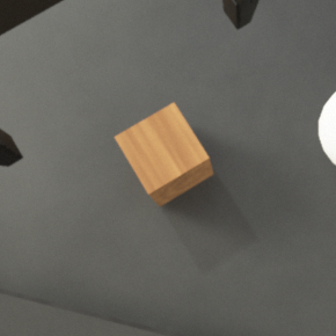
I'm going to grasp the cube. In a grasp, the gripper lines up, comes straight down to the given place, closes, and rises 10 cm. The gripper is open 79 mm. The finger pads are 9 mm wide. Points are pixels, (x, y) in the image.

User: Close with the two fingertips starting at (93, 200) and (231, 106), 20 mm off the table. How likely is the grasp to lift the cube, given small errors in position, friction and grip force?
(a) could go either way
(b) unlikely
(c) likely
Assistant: c
